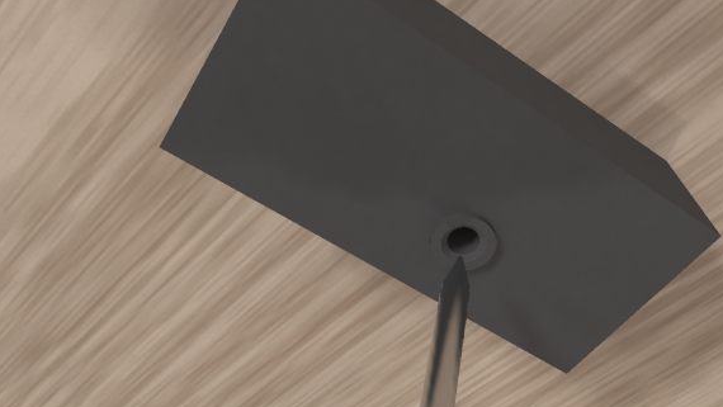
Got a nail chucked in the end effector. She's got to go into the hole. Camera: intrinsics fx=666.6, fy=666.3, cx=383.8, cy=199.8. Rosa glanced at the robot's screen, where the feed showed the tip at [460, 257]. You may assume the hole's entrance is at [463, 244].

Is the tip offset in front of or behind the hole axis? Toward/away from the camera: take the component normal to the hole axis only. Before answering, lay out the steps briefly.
Tip at [460, 257], hole at [463, 244]
Gap along the axis ≈ 7.4 mm
Pushed straight in, it lands at [457, 232]
Its miss has a component of 12.2 px toward the viewer
Scale that way ≈ 4.79 px/mm
Offset = 12.2 / 4.79 = 2.5 mm
So: In front

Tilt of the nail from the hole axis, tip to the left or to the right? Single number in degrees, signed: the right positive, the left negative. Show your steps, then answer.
Tip at [460, 257]
20 mm back along its center line: [445, 356]
If it were straight, that would be at [469, 341]
The difference has a component of 26.4 px to the left
At about 7.19 px/mm, that's 26.4 / 7.19 = 3.7 mm
Its back end leans asin(3.7 / 20) = 11° that way, so its tip points to the right
So: 11

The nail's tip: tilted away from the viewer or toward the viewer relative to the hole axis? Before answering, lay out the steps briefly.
Tip at [460, 257]
20 mm back along its center line: [445, 356]
If it were straight, that would be at [469, 341]
The difference has a component of 16.3 px away from the viewer
At about 5.4 px/mm, that's 16.3 / 5.4 = 3.0 mm
Its back end leans asin(3.0 / 20) = 9° that way, so its tip points toward the viewer
So: Toward
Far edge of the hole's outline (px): [465, 257]
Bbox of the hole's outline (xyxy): [447, 230, 480, 257]
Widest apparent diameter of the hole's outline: 33 px
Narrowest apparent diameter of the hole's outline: 27 px
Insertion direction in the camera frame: [0.04, -0.50, 0.86]
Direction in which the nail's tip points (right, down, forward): [0.20, -0.64, 0.74]
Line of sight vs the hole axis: 34°
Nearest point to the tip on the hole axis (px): [466, 269]
